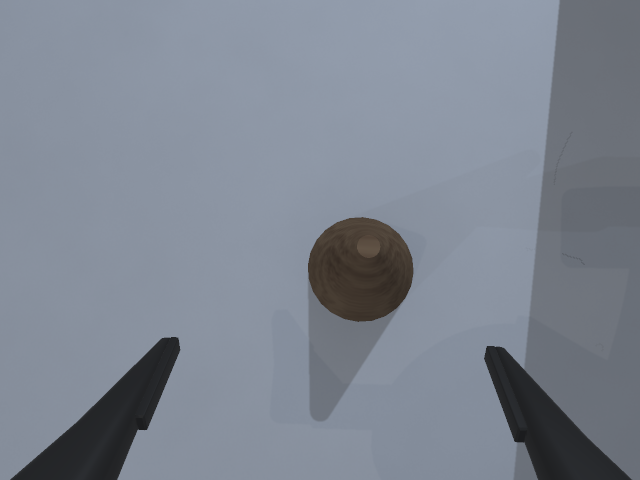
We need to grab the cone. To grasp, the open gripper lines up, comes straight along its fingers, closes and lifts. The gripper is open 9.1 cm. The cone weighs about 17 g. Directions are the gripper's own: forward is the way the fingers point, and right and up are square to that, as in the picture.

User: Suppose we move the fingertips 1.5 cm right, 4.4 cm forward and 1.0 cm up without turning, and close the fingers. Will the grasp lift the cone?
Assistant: Yes

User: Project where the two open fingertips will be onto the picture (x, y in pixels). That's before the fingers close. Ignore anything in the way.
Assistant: (250, 245) and (501, 251)
